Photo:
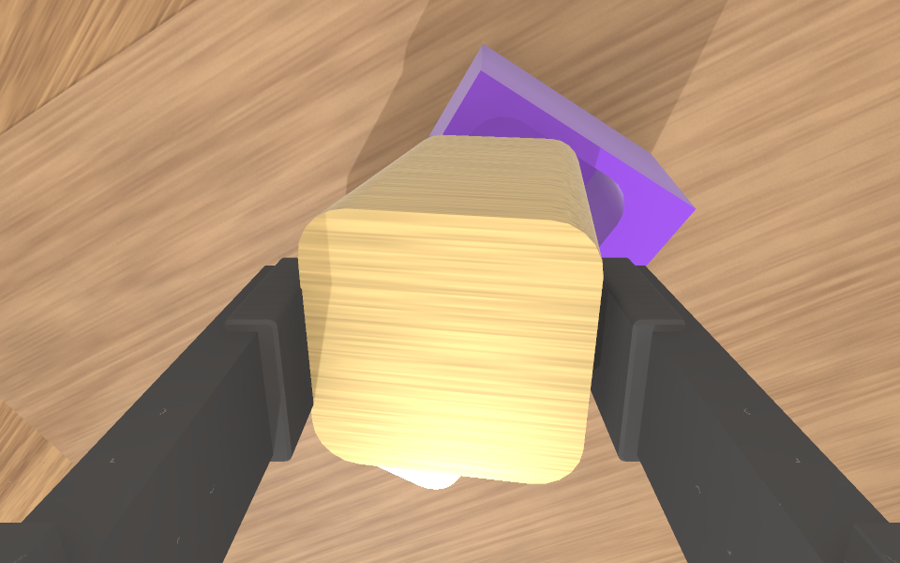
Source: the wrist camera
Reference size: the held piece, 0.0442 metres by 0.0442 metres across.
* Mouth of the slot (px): (516, 222)
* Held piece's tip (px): (492, 219)
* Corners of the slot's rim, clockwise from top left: (490, 101), (640, 196), (538, 322), (400, 246)
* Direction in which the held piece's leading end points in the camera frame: [0.15, -0.36, 0.92]
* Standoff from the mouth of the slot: 9 mm
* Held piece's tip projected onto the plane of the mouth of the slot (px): (492, 206)
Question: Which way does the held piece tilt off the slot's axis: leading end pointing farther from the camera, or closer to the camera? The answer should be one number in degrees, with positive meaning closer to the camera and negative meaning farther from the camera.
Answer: -8
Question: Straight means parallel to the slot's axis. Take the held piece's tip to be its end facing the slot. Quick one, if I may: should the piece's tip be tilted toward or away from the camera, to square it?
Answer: Toward
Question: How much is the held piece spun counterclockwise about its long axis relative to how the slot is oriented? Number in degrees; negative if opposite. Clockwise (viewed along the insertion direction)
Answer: 31
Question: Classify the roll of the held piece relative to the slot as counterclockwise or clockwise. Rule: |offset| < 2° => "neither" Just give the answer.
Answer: Counterclockwise
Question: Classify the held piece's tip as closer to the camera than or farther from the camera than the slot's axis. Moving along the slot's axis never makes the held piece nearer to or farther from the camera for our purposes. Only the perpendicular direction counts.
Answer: Closer
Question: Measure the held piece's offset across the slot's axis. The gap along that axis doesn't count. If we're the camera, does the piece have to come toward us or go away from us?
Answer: away from us
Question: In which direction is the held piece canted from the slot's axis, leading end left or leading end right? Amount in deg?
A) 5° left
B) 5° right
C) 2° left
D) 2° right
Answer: B
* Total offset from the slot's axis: 9 mm
